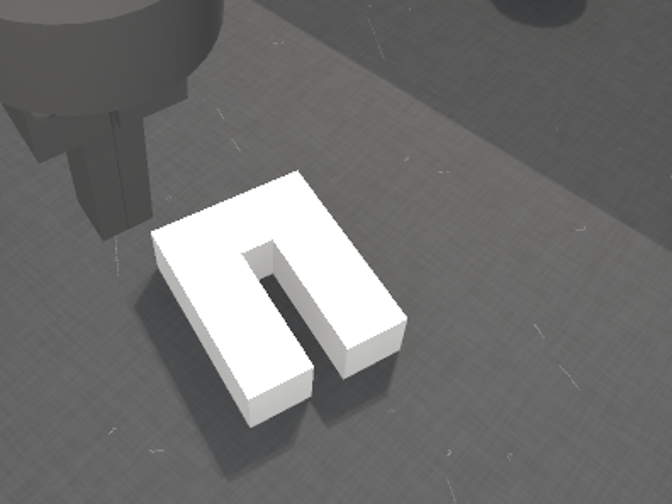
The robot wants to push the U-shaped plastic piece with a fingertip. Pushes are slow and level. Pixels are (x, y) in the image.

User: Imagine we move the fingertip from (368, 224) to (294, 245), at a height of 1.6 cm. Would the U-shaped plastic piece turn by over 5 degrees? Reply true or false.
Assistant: true
